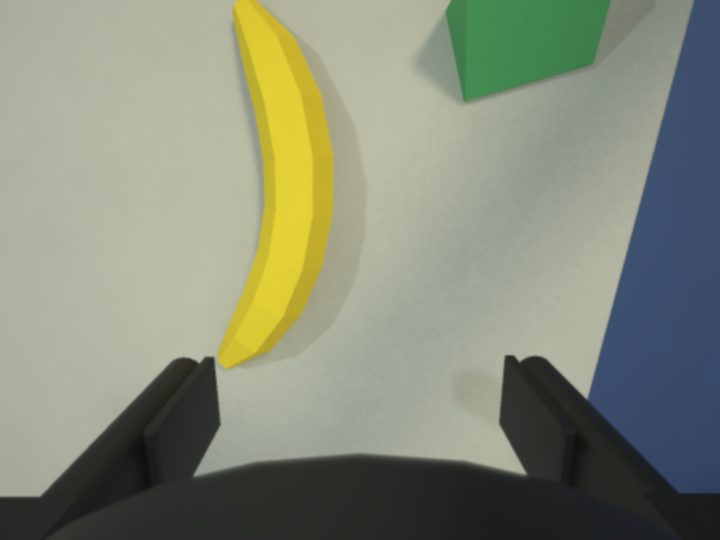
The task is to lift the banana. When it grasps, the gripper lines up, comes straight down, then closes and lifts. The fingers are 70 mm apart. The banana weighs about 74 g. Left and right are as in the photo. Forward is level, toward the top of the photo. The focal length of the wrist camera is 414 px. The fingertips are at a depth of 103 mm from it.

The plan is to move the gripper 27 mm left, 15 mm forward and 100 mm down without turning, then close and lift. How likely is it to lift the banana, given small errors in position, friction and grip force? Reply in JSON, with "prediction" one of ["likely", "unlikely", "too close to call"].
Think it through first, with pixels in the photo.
Open fingertips: (229, 253) and (377, 252)
Their height above the table: 6 mm
Way in: clear.
The fingers overlap it by 20 mm from their tips.
Width at the pads: 34 mm
Once gripped, the pads press on it head-on.
Weight: about 74 g
Center of mass: (282, 208), 22 mm horizontally from the middle of where it's gripped
The pads can hold that.
Answer: {"prediction": "likely"}

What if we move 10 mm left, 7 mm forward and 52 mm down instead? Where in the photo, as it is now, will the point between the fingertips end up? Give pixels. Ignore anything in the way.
(330, 299)

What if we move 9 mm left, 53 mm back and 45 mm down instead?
(336, 454)

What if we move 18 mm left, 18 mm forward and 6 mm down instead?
(289, 312)
